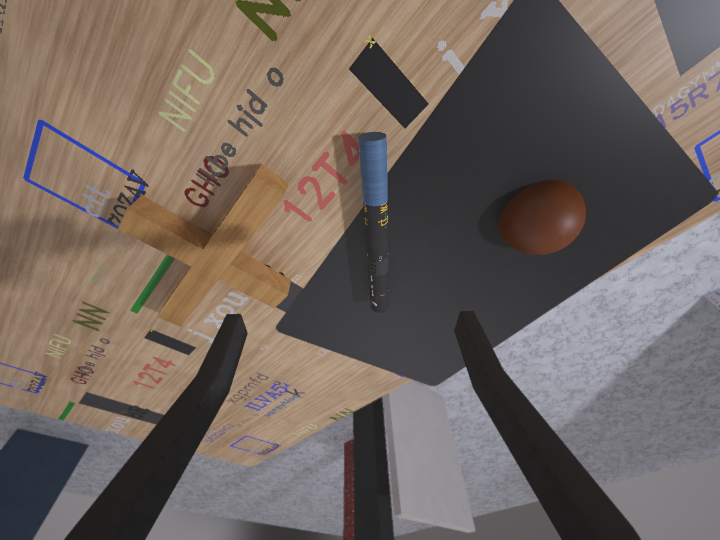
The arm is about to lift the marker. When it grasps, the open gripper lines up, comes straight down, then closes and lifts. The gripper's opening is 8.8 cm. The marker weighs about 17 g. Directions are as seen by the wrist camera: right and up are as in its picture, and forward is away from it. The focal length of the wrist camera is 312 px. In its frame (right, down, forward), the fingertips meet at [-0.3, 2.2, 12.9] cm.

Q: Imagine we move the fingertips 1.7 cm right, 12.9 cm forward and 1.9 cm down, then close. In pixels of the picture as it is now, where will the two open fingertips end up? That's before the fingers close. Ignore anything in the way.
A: [323, 319] and [429, 318]

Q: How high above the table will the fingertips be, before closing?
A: 2.1 cm

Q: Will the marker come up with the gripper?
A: No.

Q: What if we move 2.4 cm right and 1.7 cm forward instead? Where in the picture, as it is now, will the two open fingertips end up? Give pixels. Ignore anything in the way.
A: [310, 317] and [496, 315]

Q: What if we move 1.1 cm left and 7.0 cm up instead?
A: [218, 153] and [431, 153]
